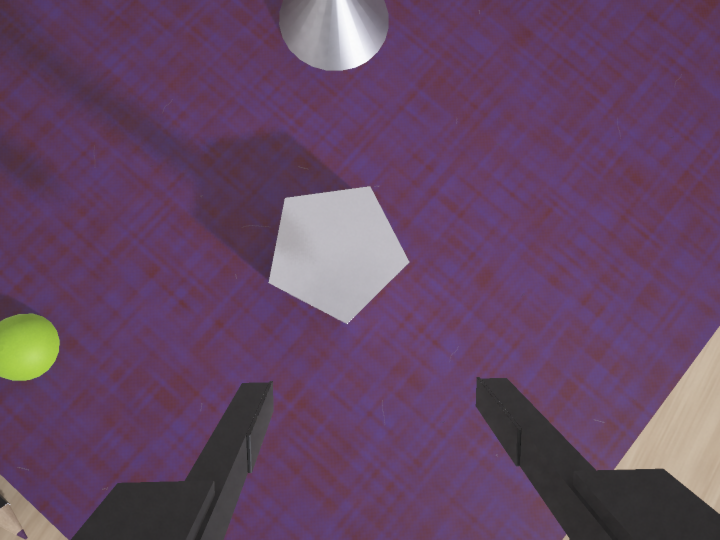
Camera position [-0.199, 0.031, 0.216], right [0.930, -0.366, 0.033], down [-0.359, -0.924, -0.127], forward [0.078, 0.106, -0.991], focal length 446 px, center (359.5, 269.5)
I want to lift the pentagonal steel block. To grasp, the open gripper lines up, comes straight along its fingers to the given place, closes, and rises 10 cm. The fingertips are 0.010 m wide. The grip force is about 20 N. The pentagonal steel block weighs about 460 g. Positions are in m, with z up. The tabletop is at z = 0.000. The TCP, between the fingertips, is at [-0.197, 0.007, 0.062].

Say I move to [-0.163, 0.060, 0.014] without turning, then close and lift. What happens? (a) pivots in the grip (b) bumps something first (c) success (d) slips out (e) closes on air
b
